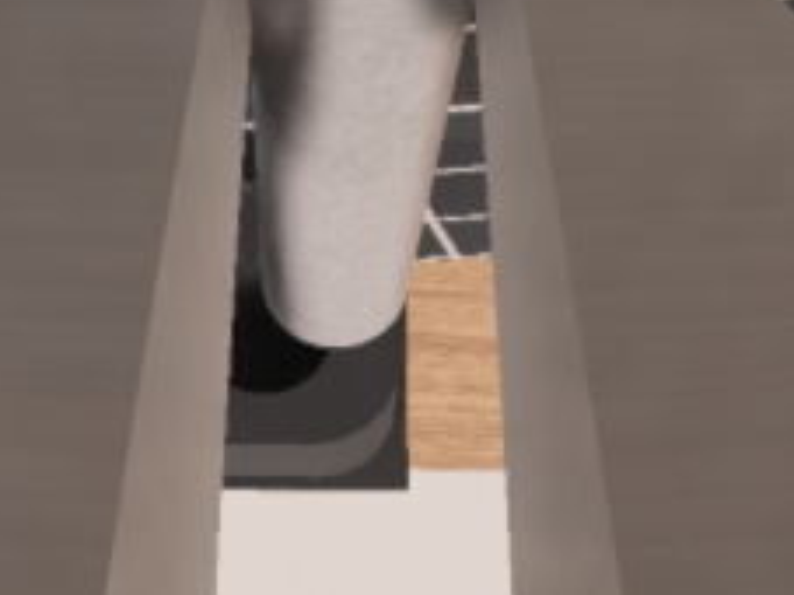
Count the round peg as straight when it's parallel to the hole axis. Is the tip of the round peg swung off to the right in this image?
No.
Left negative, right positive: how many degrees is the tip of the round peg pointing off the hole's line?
-2.8°
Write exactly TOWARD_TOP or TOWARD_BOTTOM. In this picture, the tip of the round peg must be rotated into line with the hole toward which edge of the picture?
TOWARD_TOP
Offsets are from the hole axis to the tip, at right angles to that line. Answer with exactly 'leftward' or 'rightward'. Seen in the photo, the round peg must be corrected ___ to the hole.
leftward
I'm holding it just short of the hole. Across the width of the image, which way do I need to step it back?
To the left.
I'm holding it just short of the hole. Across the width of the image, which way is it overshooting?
To the right.
